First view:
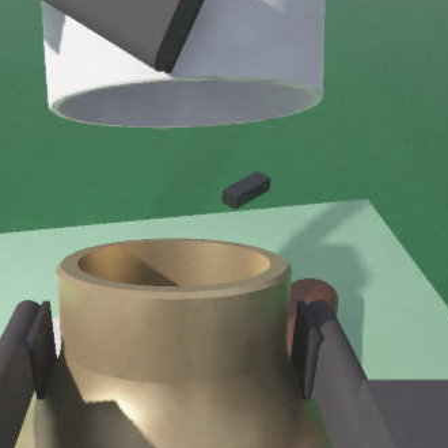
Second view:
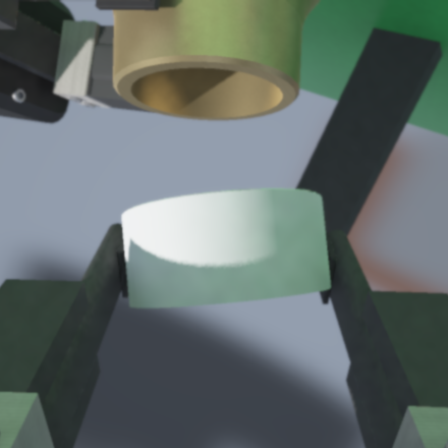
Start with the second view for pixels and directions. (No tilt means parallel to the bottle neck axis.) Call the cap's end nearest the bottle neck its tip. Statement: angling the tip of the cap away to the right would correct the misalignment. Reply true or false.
true
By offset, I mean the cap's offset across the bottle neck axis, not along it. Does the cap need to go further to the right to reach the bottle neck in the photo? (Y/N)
N
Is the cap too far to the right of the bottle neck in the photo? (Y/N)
Y
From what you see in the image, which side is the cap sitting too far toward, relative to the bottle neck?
The right
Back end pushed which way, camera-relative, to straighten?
Away from the camera.
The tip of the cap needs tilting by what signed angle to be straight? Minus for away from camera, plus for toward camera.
+5.2°
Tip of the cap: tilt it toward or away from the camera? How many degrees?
Toward, 5.2°
